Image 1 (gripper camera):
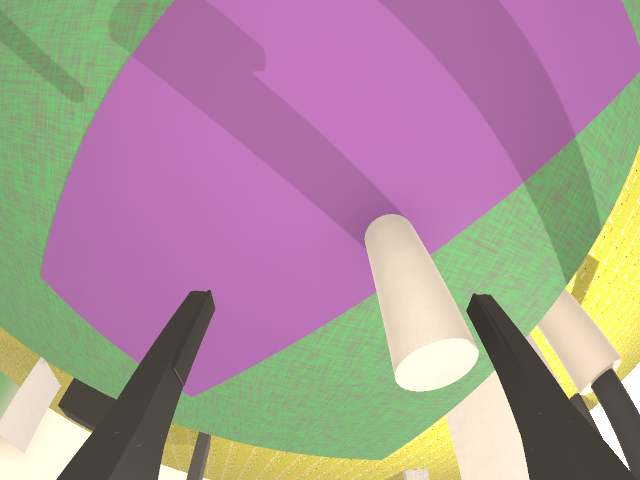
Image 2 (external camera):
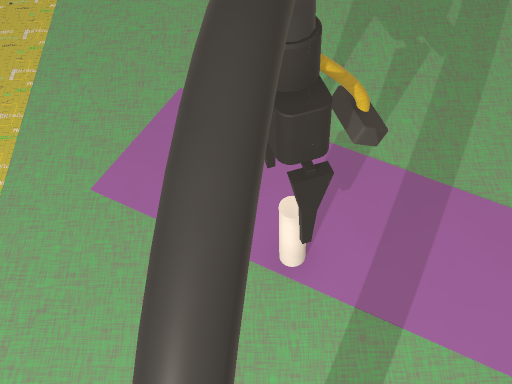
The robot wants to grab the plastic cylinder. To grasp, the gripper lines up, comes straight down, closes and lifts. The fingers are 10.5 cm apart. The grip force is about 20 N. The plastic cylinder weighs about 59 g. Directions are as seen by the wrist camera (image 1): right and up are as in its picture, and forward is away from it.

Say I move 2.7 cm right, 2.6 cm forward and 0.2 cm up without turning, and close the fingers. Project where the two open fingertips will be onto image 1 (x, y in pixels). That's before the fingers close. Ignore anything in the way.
(287, 285) and (488, 284)

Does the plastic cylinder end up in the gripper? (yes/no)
yes

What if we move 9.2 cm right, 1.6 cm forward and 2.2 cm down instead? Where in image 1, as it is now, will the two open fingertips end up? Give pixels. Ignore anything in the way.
(424, 337) and (572, 318)

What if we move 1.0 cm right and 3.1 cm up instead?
(235, 220) and (489, 227)

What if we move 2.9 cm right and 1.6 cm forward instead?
(288, 294) and (501, 291)

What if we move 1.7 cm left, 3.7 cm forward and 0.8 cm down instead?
(208, 298) and (405, 304)

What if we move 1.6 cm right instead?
(251, 301) and (498, 299)

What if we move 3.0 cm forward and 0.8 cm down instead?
(234, 303) and (439, 306)

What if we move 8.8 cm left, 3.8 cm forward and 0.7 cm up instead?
(110, 267) and (269, 277)
